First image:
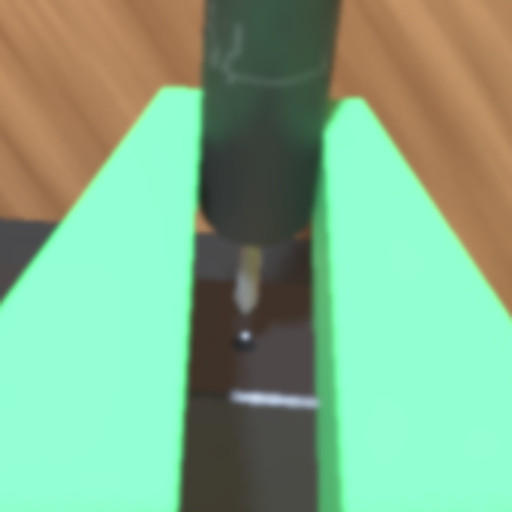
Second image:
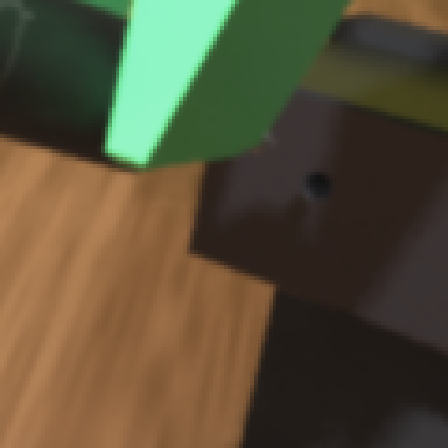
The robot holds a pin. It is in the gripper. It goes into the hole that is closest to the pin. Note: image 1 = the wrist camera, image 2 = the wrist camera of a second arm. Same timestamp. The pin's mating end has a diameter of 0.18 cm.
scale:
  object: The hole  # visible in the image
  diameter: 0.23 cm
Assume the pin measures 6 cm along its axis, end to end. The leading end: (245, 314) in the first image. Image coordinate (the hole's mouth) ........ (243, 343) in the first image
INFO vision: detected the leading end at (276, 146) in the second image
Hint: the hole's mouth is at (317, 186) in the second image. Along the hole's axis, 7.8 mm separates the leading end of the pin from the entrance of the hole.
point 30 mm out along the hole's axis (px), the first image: (262, 86)
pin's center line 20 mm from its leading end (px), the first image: (255, 192)
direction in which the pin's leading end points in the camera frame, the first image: [0.03, 0.69, 0.73]
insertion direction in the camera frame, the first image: [-0.01, 0.89, 0.46]
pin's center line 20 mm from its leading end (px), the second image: (138, 101)
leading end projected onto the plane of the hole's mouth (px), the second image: (333, 131)
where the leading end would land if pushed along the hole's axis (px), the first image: (240, 377)
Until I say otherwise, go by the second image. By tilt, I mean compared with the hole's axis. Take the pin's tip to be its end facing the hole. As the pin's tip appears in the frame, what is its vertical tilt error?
Tip tilted down
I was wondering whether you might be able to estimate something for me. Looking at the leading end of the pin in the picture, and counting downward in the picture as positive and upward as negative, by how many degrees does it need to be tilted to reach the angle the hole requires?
-16°
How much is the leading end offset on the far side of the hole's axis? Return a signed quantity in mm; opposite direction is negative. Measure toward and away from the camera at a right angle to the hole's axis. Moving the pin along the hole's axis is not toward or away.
-3
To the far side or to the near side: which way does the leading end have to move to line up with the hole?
far side
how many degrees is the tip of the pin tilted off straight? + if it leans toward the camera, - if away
-10°
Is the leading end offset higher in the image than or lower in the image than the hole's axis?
higher
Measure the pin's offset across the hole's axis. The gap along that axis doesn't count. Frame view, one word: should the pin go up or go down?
down
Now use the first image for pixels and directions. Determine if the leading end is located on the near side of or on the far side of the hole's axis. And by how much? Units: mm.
near side, 5 mm
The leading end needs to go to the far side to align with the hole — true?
yes
